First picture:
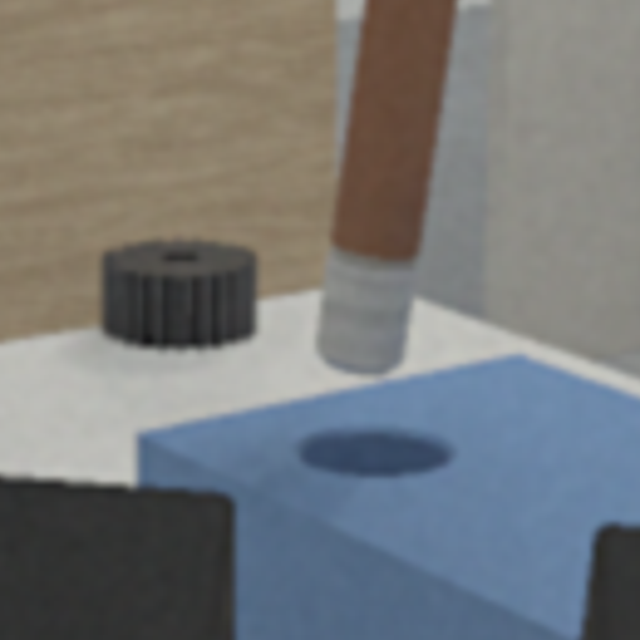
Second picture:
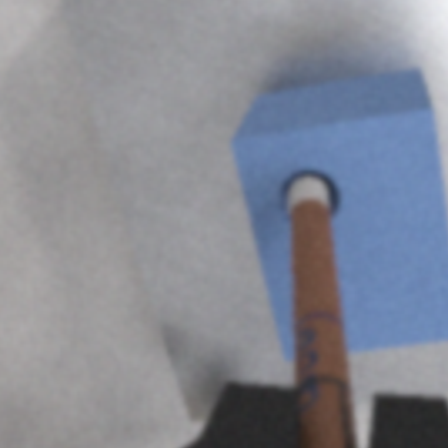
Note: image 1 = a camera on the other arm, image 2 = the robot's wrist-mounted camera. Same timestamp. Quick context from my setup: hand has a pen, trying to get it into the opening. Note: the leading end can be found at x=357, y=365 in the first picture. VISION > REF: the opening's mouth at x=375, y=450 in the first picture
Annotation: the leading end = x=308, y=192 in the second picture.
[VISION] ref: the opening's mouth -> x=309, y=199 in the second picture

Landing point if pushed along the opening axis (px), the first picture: x=356, y=436
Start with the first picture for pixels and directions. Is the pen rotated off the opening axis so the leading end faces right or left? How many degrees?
8° left
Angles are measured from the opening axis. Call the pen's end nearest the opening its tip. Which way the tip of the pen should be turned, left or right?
It should be turned to the right.
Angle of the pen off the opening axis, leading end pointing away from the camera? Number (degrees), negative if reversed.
+1
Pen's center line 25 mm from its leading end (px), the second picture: x=312, y=251
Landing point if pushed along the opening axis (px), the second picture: x=310, y=181
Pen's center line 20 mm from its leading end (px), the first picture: x=389, y=147
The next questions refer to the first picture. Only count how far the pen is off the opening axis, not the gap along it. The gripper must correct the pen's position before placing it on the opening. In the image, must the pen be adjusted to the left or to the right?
To the right
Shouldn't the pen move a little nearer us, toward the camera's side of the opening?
Yes
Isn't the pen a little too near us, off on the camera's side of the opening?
No
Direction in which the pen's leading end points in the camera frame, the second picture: [-0.01, -0.52, 0.85]
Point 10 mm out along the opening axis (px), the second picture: x=305, y=216
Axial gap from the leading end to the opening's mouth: 6.6 mm
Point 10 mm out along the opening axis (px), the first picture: x=376, y=340
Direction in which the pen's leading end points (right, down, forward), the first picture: [-0.13, 0.97, 0.20]
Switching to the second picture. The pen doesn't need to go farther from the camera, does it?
Yes, it does.
